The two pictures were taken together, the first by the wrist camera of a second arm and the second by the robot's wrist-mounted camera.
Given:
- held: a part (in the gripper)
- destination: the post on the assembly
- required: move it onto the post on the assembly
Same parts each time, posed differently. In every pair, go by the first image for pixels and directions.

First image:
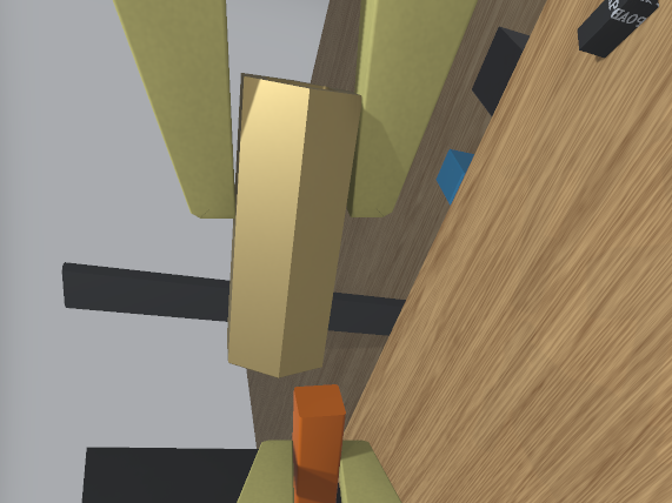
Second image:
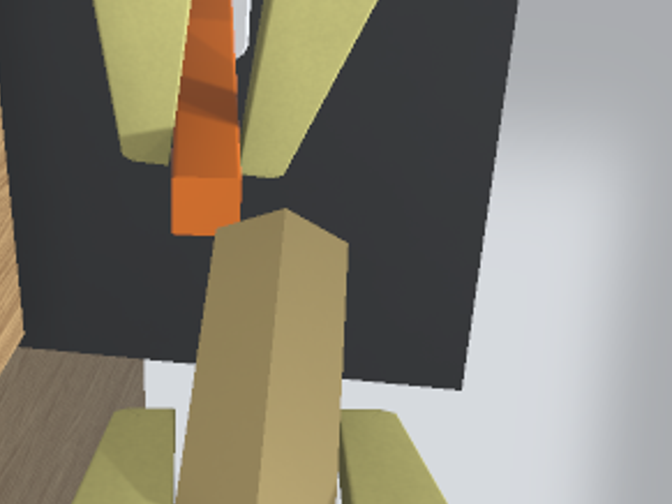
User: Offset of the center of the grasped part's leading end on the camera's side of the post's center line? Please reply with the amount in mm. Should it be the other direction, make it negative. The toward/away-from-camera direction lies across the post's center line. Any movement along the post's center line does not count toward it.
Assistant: +2.0

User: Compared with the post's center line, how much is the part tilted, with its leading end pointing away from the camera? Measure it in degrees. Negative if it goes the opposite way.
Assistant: -11

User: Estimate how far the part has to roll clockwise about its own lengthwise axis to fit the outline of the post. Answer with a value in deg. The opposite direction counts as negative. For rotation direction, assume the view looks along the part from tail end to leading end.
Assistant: -1

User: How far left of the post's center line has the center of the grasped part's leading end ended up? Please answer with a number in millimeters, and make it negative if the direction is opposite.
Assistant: +9.3

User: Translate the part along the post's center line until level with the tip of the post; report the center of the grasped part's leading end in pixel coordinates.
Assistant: (273, 405)

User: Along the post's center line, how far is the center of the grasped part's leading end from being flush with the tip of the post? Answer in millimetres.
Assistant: 13.0 mm

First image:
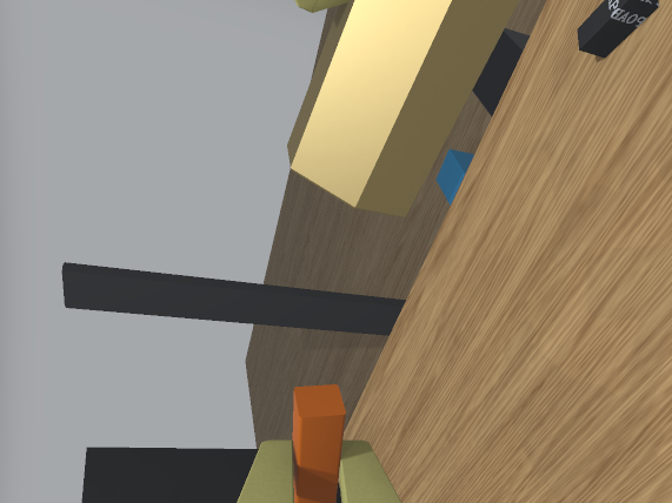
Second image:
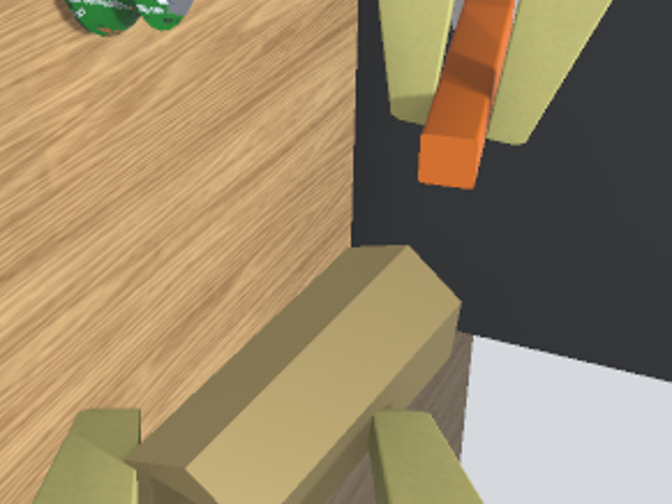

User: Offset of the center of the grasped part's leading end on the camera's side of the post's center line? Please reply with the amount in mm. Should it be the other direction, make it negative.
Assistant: +8.5

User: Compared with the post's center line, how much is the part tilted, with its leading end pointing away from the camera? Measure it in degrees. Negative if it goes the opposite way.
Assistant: -6

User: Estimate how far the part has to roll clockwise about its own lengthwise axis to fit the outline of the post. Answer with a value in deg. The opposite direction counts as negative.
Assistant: -5

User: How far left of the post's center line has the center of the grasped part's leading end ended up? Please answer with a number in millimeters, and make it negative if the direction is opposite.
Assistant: -1.5

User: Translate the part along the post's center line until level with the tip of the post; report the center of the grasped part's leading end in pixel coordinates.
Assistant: (324, 429)

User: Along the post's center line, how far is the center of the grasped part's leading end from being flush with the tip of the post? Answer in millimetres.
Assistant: 48.0 mm

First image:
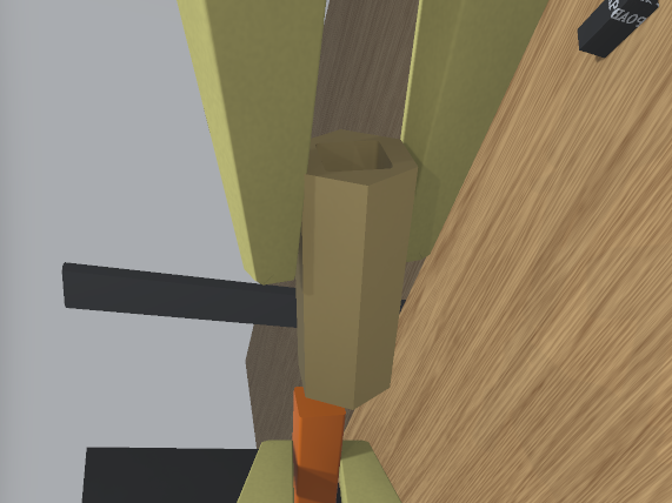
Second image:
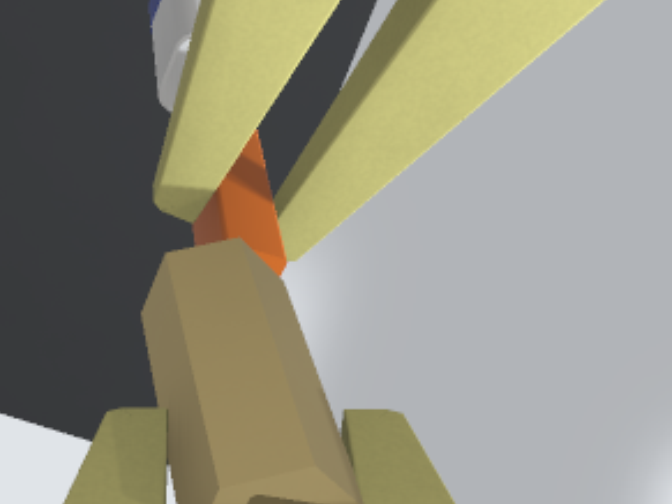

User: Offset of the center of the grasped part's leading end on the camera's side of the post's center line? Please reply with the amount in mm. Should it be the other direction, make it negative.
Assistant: -1.9

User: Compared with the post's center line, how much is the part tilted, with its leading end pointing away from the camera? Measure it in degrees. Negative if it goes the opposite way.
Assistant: +4

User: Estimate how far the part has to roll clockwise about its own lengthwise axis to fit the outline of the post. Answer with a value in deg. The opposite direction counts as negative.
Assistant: 0

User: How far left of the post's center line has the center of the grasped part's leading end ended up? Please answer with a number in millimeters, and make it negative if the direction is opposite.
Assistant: -4.4

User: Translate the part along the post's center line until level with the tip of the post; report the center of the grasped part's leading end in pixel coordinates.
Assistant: (341, 396)

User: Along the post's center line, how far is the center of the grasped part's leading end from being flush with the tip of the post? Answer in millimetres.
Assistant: 5.2 mm

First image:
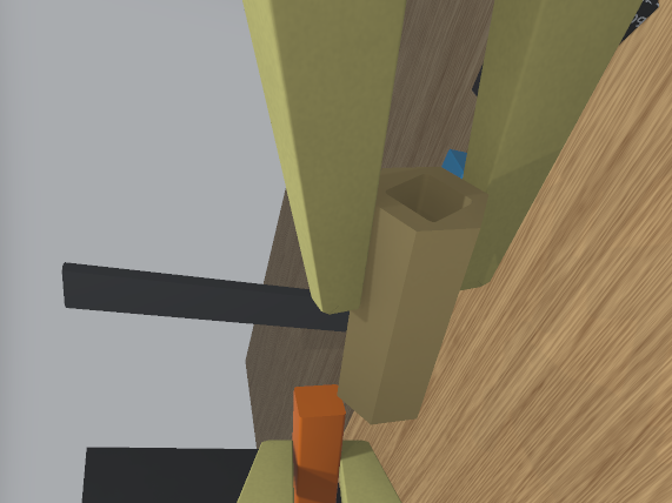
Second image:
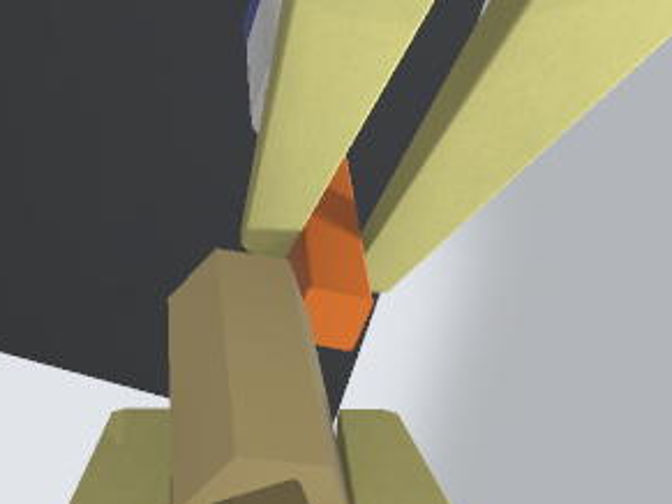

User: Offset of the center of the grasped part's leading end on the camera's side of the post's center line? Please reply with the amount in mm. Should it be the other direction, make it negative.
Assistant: -3.7

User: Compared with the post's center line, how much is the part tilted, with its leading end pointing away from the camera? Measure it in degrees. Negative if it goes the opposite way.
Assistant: +8

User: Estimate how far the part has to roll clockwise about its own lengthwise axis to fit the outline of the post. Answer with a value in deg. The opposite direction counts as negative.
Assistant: +34

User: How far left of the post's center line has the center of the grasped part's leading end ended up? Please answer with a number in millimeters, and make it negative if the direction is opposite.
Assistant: -12.6

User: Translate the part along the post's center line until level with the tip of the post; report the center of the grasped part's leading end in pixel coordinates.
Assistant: (381, 396)

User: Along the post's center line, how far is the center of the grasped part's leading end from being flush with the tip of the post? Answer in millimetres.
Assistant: 1.4 mm

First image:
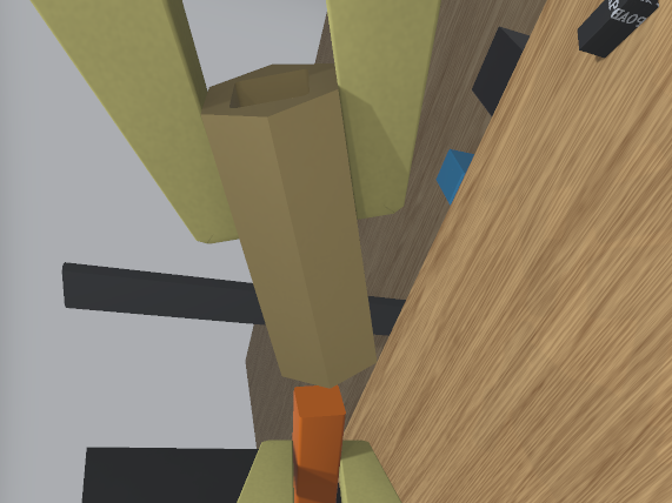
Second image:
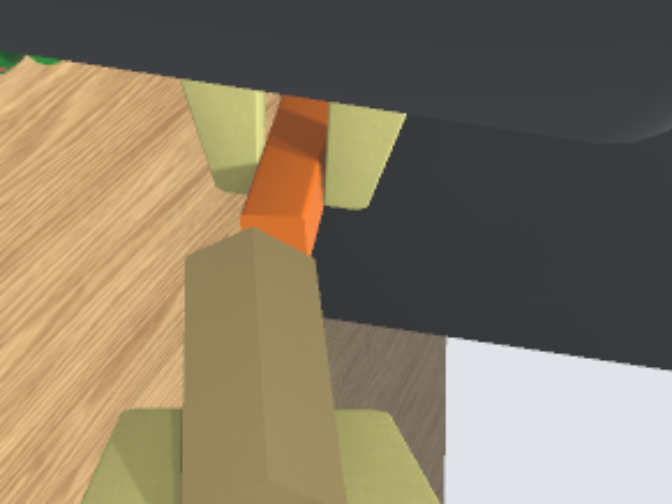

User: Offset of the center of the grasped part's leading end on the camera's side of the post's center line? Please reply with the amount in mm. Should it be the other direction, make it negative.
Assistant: +4.7

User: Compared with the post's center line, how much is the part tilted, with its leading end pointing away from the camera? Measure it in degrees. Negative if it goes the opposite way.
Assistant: +4

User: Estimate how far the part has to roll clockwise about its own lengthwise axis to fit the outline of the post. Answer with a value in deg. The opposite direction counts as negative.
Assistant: -8

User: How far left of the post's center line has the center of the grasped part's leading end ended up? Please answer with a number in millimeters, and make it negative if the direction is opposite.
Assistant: -1.1

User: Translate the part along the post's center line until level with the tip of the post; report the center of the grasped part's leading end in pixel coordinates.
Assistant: (323, 416)

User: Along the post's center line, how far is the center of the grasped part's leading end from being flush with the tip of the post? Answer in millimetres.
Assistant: 15.9 mm
